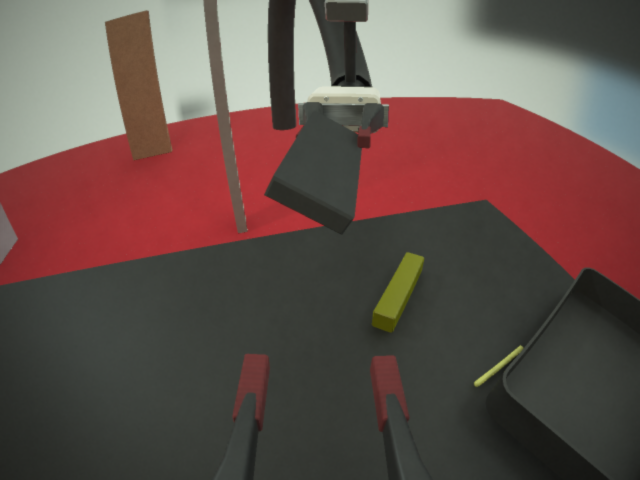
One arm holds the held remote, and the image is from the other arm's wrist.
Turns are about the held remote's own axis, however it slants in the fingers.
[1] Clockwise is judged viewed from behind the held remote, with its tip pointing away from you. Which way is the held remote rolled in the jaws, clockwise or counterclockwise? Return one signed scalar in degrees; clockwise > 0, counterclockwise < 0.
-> -29

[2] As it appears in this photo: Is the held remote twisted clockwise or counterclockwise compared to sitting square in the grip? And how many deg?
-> clockwise, 29°

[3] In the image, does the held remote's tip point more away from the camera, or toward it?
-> toward

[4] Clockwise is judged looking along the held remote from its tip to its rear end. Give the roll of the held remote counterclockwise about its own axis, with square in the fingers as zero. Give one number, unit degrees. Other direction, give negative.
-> -29
